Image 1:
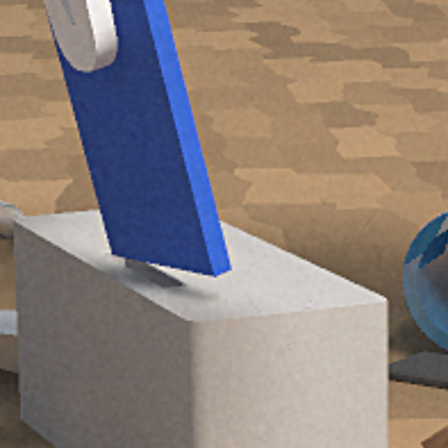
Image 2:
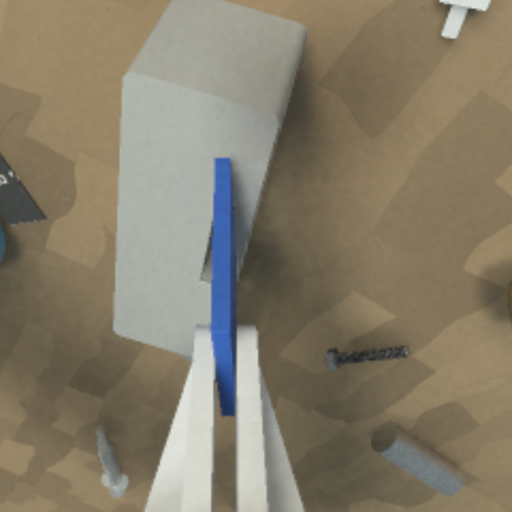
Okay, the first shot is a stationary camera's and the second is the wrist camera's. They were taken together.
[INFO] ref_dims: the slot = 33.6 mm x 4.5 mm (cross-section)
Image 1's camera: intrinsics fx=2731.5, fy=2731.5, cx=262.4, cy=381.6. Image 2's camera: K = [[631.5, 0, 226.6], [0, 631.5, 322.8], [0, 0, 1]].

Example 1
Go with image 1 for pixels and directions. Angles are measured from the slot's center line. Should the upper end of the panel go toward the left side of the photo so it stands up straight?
No

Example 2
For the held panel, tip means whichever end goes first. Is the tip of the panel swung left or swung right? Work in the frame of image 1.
It's swung right.

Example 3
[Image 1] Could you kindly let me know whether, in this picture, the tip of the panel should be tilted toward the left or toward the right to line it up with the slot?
The tip should be tilted toward the left.

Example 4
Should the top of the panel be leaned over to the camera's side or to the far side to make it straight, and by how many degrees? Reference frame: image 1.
To the far side, 5 degrees.

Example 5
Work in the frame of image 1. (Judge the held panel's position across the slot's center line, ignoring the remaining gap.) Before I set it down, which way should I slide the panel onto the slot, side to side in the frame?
Left

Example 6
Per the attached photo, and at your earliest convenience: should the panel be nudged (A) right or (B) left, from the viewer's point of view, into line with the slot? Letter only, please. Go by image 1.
B

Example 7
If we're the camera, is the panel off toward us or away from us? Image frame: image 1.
toward us

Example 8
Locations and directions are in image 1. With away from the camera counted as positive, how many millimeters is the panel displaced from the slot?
-16.3 mm

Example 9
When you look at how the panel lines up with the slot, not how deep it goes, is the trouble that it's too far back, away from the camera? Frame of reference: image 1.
No
